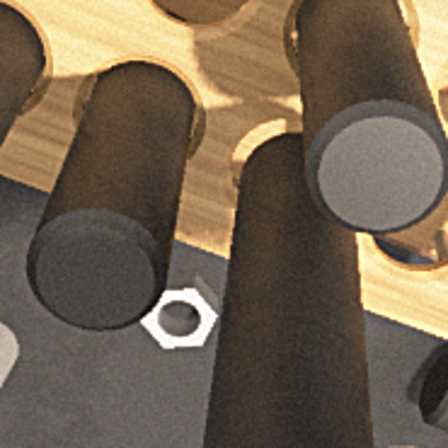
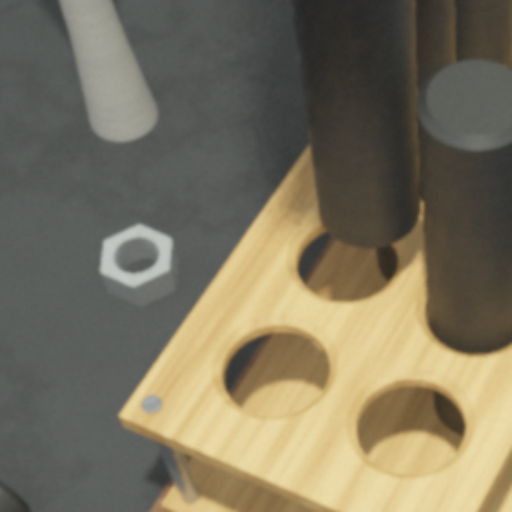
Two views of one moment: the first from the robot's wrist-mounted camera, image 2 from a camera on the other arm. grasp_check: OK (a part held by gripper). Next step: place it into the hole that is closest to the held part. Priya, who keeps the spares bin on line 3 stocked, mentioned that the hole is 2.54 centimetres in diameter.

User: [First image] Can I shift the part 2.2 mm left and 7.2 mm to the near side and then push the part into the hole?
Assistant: Not yet. That move goes the wrong way. Move the part 2.2 mm left and 7.2 mm to the far side. Then slide it straight in.
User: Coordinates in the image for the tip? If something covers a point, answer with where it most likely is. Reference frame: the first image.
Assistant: (296, 180)
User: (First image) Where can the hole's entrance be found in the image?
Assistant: (286, 175)
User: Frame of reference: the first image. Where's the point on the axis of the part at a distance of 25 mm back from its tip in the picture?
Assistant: (294, 234)
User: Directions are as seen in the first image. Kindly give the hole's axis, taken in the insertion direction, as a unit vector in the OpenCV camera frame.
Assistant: [-0.01, -0.48, 0.88]
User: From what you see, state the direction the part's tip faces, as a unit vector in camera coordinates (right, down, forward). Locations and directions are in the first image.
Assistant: [0.02, -0.47, 0.88]
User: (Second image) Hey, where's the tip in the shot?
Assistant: (370, 214)
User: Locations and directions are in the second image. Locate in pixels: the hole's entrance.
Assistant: (346, 255)
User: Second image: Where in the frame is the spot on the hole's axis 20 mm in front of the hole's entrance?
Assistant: (339, 202)
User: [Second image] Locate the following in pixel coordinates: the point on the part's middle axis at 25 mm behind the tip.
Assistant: (364, 137)
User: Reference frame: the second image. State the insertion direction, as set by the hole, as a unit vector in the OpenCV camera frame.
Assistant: [-0.02, 0.48, 0.88]
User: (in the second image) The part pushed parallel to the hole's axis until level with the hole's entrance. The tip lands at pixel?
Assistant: (375, 262)
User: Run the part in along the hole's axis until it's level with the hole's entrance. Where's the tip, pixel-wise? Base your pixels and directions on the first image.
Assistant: (294, 145)
